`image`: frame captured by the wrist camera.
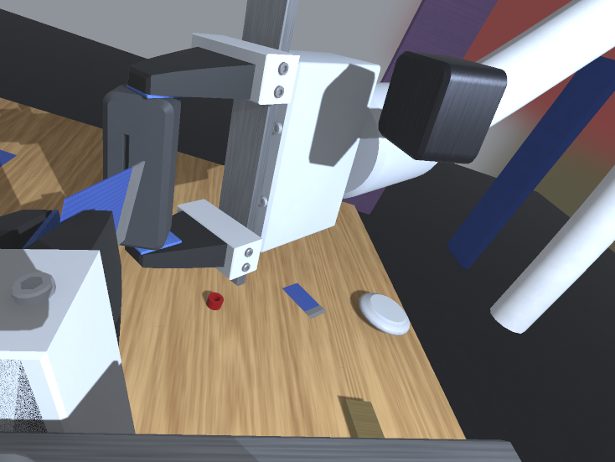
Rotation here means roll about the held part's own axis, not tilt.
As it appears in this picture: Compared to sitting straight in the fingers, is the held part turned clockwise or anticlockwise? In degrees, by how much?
Clockwise, 18 degrees
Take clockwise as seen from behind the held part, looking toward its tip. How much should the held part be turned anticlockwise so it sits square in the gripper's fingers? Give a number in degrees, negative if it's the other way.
18
